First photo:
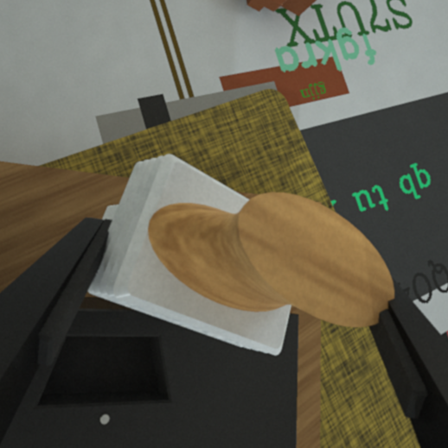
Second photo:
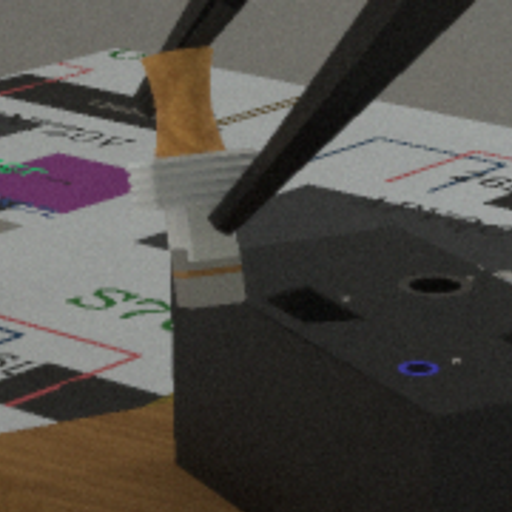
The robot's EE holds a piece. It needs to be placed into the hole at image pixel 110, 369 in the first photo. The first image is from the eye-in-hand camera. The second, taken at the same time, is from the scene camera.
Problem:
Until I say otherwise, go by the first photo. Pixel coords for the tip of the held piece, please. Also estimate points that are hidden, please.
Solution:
(138, 256)
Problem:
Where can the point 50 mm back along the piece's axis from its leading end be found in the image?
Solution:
(277, 261)
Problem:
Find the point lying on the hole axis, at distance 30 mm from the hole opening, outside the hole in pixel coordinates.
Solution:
(136, 399)
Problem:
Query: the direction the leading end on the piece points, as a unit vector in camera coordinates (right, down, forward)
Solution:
[-0.65, 0.17, 0.74]
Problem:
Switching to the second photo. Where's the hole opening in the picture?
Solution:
(309, 306)
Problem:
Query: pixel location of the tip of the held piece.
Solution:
(210, 304)
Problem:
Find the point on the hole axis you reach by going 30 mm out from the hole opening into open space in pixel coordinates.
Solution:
(309, 190)
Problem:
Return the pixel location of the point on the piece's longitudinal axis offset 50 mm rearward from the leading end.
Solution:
(182, 101)
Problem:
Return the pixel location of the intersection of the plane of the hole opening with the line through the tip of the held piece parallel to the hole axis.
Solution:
(210, 318)
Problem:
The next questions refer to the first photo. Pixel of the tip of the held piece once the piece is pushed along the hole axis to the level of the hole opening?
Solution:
(135, 256)
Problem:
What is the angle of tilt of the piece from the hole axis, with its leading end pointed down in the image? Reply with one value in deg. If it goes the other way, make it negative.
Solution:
-2
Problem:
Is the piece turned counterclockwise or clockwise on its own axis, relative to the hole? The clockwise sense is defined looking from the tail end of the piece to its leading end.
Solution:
clockwise
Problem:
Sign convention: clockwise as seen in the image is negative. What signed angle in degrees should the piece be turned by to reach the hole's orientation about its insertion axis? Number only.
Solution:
16
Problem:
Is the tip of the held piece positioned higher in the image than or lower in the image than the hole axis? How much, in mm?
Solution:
higher, 26.8 mm
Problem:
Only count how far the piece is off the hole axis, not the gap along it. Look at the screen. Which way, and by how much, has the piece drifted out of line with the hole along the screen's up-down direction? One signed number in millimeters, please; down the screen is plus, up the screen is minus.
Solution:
-26.8 mm
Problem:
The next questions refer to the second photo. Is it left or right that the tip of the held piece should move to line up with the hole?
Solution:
right
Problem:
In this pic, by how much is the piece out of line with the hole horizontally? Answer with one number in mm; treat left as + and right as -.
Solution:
+25.3 mm
